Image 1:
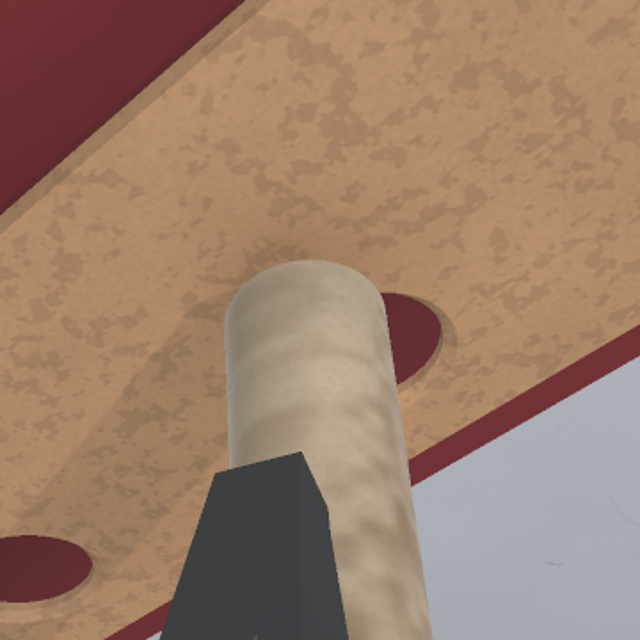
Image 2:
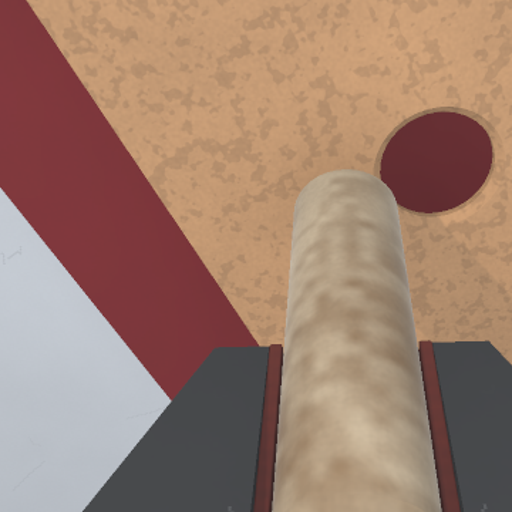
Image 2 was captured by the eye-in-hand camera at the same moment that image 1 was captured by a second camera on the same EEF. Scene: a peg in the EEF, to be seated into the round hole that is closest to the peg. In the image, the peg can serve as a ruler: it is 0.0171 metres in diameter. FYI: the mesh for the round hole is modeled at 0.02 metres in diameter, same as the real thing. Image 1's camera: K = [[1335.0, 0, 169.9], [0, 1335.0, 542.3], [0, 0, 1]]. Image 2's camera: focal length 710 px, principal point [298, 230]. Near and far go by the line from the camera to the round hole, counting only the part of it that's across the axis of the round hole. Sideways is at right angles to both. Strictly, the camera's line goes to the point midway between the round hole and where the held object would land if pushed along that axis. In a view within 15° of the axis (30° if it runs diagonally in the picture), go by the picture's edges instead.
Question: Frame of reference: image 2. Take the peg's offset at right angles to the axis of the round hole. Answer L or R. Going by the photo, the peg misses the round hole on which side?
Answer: L
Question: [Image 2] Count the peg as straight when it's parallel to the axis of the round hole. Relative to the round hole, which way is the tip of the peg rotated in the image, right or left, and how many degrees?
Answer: Right, 6 degrees
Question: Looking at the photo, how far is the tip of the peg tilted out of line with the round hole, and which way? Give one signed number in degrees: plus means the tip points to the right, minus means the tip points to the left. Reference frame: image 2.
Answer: 6°
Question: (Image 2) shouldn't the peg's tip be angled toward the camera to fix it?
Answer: no
